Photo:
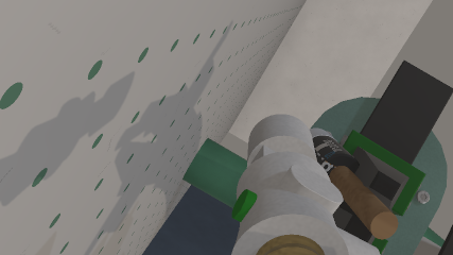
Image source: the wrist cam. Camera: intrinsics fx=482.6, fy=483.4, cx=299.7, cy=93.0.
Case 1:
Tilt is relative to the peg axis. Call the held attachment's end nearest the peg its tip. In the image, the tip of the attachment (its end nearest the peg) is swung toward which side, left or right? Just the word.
right
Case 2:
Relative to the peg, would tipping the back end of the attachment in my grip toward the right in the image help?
Yes
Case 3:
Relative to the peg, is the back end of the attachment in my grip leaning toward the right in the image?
No
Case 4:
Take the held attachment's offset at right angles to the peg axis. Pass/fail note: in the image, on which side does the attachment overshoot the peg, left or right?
Left
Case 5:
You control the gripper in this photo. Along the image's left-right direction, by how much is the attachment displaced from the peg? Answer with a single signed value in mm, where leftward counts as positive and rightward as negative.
+27.2 mm
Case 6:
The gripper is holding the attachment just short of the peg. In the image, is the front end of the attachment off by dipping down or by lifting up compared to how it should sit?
up
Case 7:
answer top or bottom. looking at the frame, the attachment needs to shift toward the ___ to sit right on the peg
bottom
